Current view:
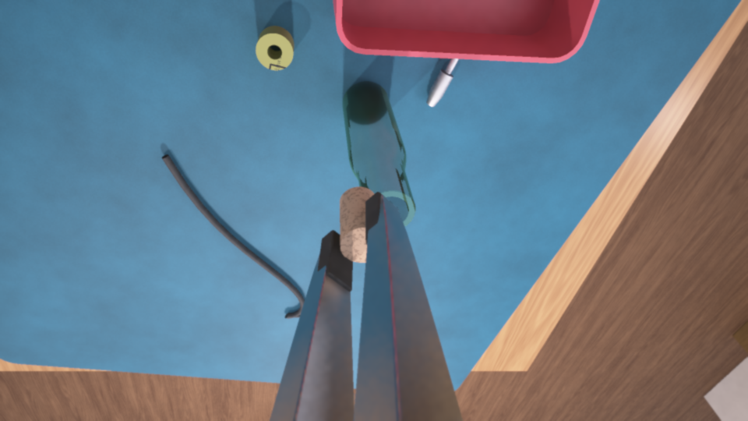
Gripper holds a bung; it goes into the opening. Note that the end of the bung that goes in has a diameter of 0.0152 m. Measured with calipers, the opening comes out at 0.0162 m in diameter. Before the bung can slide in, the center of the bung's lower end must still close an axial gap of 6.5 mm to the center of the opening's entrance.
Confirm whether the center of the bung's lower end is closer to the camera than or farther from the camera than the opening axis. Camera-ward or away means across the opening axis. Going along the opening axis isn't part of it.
Closer
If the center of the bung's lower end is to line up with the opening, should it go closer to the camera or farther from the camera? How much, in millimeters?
Farther, 13 mm
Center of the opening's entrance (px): (389, 212)
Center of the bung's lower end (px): (358, 201)
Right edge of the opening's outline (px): (408, 208)
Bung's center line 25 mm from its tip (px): (363, 245)
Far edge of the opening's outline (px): (392, 226)
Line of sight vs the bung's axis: 37°
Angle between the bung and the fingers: 7°
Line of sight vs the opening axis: 39°
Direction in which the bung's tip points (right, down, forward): [-0.11, -0.61, 0.79]
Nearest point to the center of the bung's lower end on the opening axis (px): (391, 222)
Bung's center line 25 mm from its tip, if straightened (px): (363, 245)
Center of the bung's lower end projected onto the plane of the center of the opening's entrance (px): (356, 192)
